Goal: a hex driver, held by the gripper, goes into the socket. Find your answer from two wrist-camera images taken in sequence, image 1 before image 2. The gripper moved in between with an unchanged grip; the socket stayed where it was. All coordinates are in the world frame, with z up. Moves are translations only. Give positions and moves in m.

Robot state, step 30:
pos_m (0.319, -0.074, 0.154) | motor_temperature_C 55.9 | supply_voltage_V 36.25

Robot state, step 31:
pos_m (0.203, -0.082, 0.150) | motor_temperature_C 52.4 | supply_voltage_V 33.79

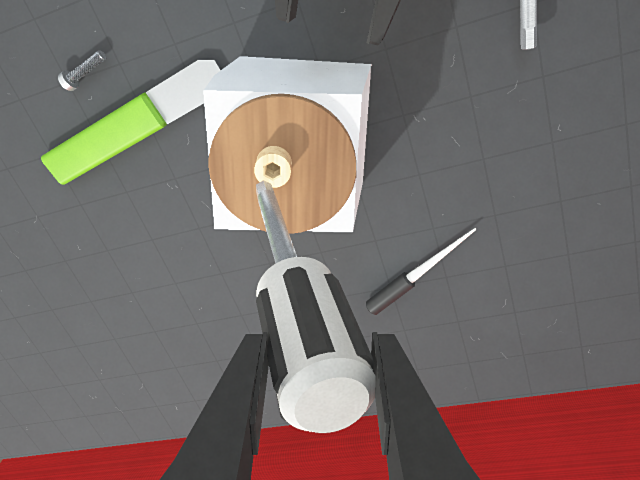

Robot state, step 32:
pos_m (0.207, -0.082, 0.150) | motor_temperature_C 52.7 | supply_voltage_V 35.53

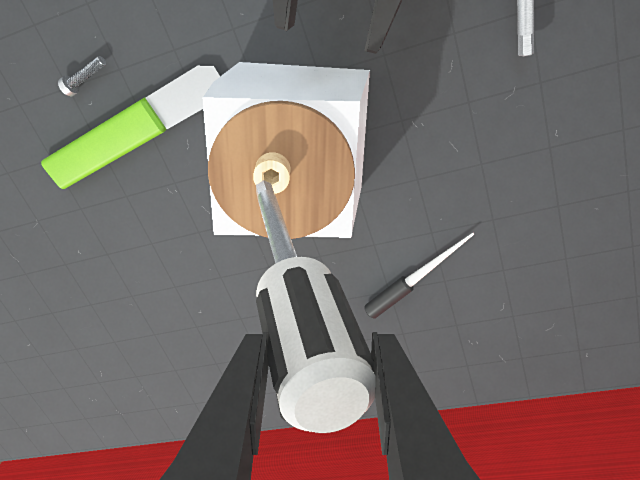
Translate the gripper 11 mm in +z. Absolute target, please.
(0.207, -0.082, 0.161)
